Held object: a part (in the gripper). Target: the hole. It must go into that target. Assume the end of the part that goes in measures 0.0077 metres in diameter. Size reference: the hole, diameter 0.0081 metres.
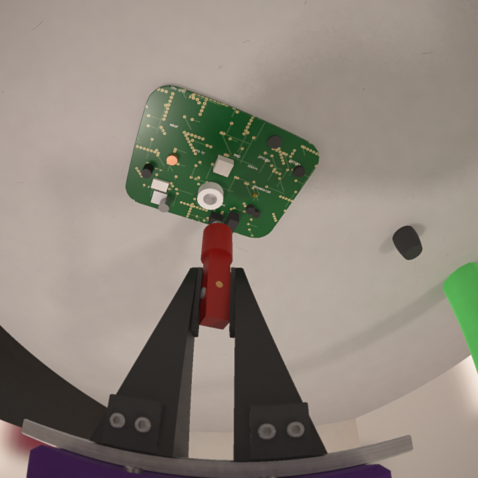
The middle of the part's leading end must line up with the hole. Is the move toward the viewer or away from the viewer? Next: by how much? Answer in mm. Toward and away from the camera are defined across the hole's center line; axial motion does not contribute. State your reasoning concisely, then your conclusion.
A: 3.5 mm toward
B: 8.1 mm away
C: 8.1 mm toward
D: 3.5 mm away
Leading end at x=218, y=226, hole at x=210, y=199
Gap along the axis ≈ 19.0 mm
Pushed straight in, it lands at x=218, y=204
Its miss has a component of 4.8 px away from the viewer
Scale that way ≈ 1.39 px/mm
Offset = 4.8 / 1.39 = 3.5 mm
Final answer: A

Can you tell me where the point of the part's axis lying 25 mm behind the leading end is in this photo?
x=216, y=261

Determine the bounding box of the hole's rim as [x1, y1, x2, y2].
[203, 193, 217, 205]

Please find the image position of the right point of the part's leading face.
x=225, y=226

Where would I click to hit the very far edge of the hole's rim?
x=209, y=205

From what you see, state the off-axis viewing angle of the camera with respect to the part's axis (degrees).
41

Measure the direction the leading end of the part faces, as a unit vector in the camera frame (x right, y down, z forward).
[-0.03, -0.69, 0.72]

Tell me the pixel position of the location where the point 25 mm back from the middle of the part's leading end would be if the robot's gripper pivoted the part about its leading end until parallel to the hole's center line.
x=216, y=261

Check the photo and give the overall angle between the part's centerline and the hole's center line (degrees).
0
